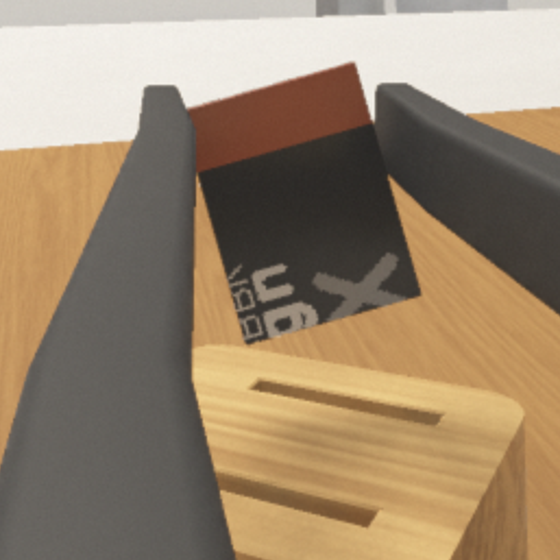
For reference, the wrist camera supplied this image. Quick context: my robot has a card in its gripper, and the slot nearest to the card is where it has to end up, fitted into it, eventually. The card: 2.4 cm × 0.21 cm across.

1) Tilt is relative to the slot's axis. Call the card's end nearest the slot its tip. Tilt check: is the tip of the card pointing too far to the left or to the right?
right

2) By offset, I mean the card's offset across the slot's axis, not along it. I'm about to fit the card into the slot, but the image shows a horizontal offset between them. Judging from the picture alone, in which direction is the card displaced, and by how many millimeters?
Left, 0.8 mm.

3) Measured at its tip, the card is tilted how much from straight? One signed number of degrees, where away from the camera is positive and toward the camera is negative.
-5°

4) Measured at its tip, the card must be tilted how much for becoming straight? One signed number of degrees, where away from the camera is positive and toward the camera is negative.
+5°
